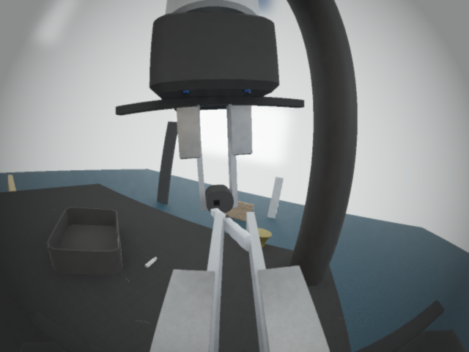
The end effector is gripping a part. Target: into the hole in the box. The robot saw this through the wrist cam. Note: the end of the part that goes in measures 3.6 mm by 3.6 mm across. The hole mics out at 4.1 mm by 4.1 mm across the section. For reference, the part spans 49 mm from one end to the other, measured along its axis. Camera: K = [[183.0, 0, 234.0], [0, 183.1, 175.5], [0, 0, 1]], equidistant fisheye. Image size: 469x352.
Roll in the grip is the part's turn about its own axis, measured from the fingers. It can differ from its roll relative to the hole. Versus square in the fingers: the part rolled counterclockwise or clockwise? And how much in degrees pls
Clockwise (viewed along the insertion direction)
Unclear from this view: somewhere between 15.0° clockwise and 32.0° counterclockwise. A closer look or another angle would help.

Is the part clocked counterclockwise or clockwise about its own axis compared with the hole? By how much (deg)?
Can't tell exactly from this view: somewhere between 41.0° clockwise and 6.0° counterclockwise. A closer look or another angle would help.

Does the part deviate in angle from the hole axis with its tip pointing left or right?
left

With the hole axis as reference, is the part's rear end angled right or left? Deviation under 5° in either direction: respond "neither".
right

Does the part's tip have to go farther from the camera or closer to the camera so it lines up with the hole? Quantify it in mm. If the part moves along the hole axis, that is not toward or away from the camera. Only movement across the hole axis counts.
1.7 mm closer

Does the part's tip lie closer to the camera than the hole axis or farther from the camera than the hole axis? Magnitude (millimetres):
1.7 mm farther

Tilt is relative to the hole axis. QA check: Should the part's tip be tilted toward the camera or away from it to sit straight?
The tip should be tilted 5.0° toward the camera.

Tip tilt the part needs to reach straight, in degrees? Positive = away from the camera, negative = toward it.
-5.0°
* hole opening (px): (216, 202)
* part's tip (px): (213, 211)
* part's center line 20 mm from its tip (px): (223, 221)
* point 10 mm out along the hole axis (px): (218, 208)
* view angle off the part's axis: 22.2°
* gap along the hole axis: 8.4 mm
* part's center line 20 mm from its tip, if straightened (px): (217, 226)
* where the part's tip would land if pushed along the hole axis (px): (212, 206)
